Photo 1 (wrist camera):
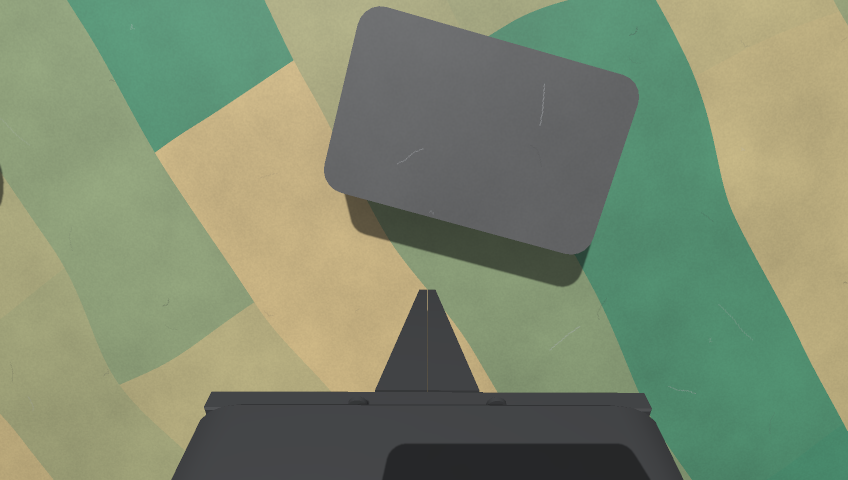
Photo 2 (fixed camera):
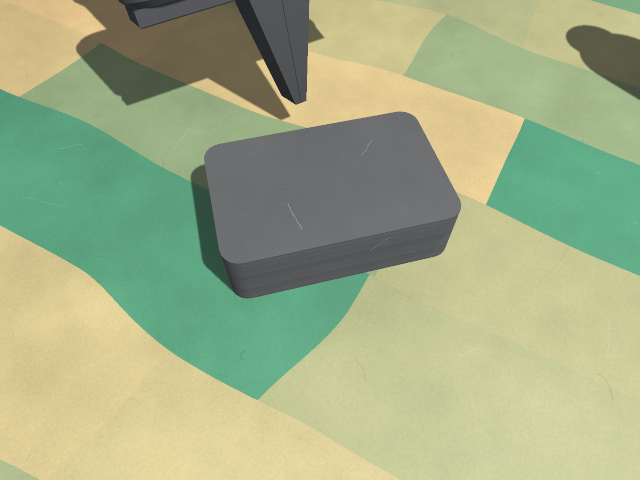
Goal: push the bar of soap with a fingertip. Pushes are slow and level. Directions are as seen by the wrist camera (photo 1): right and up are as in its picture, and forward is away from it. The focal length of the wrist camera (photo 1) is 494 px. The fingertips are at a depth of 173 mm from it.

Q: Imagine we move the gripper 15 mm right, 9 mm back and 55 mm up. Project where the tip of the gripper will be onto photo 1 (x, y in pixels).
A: (473, 145)

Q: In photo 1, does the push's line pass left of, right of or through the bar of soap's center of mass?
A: Through it

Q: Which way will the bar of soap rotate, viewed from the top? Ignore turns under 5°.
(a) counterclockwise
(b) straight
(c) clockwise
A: b

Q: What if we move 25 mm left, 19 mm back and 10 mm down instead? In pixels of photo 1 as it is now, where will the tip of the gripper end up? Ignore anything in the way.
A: (346, 346)

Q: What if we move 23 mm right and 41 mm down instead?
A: (493, 423)
